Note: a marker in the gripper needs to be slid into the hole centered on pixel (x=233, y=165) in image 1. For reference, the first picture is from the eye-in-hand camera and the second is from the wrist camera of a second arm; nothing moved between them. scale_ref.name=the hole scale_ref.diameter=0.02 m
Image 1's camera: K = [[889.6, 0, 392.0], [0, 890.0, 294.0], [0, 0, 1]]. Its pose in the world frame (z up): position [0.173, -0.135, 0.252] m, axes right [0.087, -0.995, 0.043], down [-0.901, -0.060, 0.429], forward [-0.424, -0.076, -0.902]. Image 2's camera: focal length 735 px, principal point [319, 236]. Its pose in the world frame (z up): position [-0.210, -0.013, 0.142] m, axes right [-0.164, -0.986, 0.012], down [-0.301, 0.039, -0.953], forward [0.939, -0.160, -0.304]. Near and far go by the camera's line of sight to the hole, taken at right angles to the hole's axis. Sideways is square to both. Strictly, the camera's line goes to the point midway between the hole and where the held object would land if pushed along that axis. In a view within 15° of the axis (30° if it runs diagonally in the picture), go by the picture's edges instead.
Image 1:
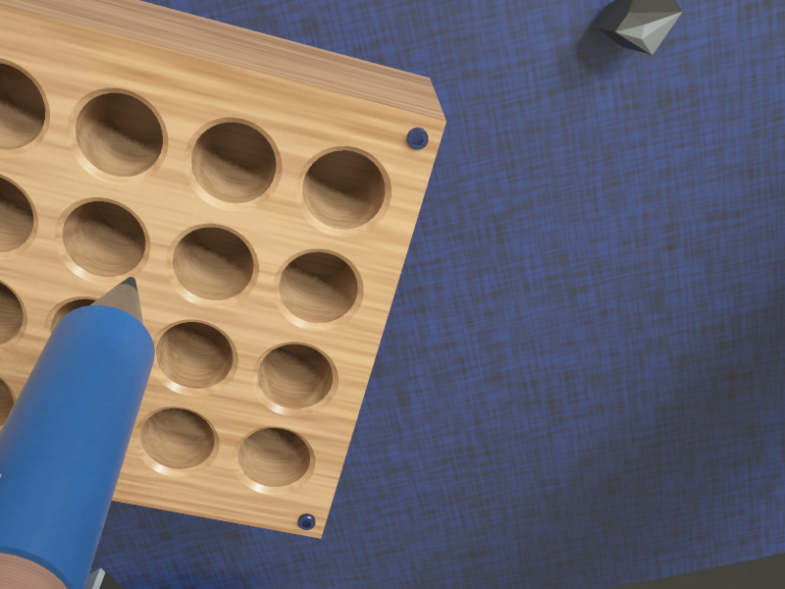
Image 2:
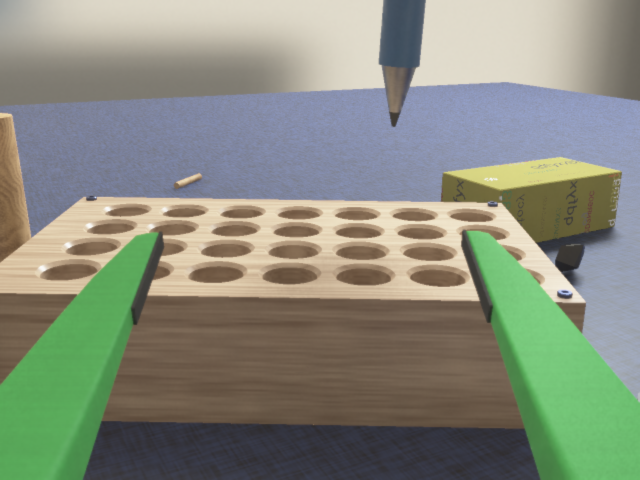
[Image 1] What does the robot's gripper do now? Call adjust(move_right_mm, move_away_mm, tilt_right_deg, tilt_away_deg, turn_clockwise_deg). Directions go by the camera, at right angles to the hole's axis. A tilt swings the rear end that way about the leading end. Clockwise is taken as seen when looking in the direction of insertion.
adjust(9.0, -16.0, -3, -1, 0)
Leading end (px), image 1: [131, 280]
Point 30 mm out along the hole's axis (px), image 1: [215, 209]
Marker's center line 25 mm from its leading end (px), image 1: [104, 346]
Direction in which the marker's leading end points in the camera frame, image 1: [-0.07, -0.47, 0.88]
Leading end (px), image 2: [393, 126]
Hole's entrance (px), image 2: [413, 214]
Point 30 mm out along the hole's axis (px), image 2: [417, 150]
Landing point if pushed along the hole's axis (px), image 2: [389, 222]
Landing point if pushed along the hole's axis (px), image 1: [171, 206]
